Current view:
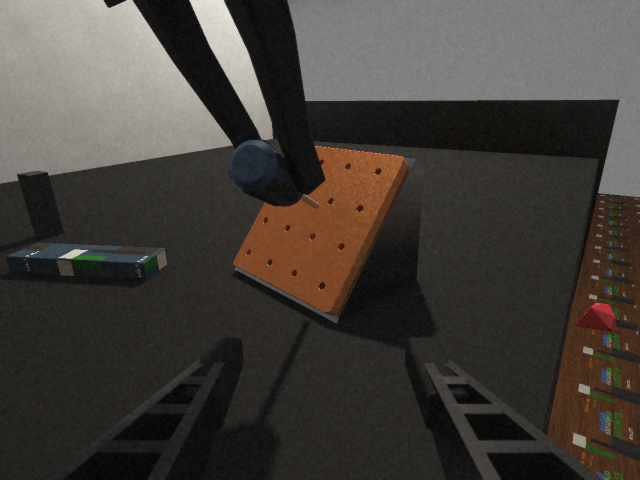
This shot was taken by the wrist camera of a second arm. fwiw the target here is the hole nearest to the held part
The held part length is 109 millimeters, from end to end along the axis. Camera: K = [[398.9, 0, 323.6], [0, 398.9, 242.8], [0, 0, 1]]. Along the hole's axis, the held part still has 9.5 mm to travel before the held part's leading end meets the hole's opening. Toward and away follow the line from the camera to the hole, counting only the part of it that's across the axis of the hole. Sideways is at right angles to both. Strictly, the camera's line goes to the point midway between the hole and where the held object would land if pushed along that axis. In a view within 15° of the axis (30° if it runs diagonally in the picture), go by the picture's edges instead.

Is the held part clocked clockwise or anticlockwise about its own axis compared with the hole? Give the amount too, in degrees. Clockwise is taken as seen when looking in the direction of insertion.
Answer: Hard to tell from this view: somewhere between 35° clockwise and 21° anticlockwise. A closer look or another angle would help.
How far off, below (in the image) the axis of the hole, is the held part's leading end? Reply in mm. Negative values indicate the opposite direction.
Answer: 8.2
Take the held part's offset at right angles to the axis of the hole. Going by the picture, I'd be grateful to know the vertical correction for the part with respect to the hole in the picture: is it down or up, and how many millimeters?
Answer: Up, 8.2 mm
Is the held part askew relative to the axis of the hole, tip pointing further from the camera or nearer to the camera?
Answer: further
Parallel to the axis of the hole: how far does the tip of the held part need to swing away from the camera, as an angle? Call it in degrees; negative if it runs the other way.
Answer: -31
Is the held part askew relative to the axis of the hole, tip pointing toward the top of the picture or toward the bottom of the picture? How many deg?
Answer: up, 1°
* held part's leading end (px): [316, 205]
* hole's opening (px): [330, 201]
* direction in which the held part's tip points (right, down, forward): [0.23, 0.07, 0.97]
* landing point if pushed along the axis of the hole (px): [324, 212]
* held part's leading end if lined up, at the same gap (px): [322, 194]
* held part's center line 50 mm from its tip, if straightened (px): [266, 166]
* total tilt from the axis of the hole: 31°
